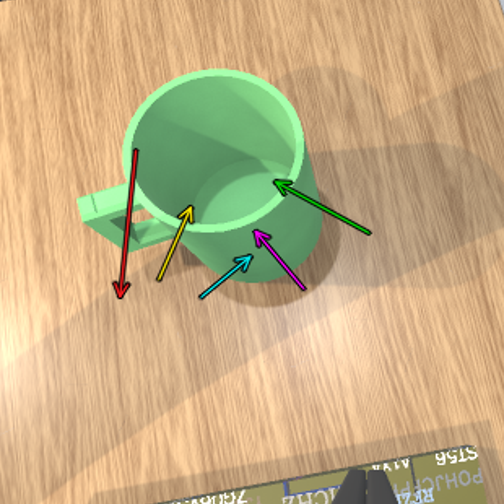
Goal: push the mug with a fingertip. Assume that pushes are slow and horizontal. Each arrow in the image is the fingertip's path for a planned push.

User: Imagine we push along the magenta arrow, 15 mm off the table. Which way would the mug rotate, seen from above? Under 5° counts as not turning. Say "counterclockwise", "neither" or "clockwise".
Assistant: neither
